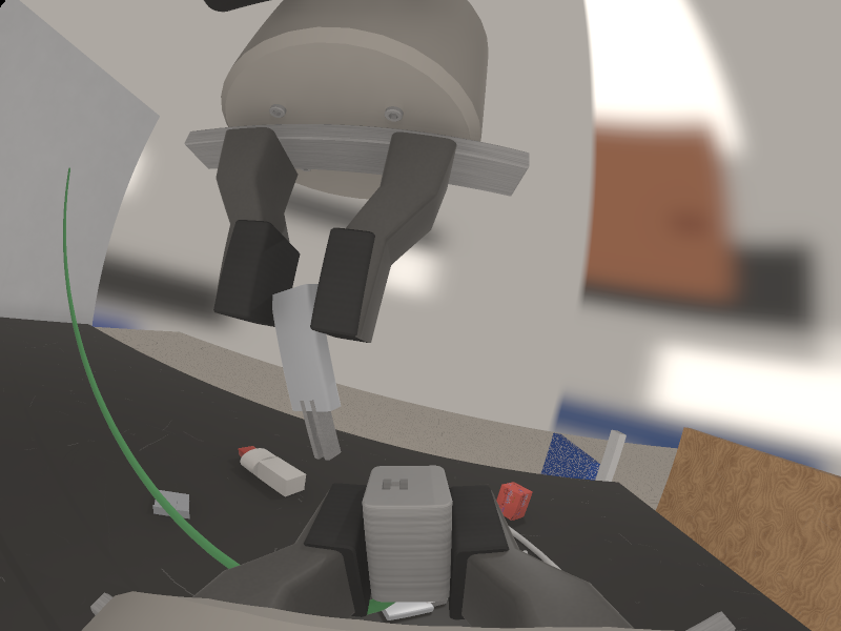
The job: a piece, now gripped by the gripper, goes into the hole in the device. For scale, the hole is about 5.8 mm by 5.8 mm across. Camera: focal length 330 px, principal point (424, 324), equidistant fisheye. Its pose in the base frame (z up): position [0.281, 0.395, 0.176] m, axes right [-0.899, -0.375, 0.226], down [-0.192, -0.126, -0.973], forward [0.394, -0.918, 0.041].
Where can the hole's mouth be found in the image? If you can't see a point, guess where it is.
(395, 484)
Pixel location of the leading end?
(328, 455)
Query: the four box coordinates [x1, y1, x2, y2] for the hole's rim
[381, 479, 407, 489]
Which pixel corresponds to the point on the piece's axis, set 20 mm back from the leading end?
(311, 387)
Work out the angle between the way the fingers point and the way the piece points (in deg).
20°
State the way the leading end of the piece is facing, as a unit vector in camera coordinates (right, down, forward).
[0.18, 0.98, 0.03]
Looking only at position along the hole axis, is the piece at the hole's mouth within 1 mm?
Yes
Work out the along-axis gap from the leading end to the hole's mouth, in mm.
0.8 mm
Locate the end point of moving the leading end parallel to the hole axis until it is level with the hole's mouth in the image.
(328, 458)
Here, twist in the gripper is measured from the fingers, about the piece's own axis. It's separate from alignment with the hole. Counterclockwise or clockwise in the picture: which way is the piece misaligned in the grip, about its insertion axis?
clockwise
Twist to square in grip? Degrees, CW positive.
-26°
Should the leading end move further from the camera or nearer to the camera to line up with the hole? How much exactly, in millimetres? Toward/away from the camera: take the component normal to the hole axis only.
Nearer, 18.9 mm
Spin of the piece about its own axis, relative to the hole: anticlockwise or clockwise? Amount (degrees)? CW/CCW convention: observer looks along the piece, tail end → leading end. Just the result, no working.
Clockwise, 27°
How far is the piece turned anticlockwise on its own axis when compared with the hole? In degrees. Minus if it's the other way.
-27
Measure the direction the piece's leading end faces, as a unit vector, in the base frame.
[-0.34, -0.22, -0.92]
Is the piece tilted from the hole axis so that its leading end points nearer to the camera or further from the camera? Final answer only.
Further
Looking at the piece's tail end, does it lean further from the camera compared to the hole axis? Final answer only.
No
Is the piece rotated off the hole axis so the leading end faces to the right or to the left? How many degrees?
Right, 10°
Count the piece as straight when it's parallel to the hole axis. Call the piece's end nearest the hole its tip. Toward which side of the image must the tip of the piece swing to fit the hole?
Left
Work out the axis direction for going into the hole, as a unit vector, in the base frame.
[-0.22, -0.09, -0.97]
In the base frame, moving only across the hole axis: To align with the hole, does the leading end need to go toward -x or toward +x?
-x
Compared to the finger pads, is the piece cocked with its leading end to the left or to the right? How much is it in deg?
Right, 19°
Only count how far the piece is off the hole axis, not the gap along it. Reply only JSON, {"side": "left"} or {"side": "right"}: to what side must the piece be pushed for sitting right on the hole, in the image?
{"side": "right"}
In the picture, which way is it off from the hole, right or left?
left
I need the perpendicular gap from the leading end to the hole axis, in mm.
25.0 mm
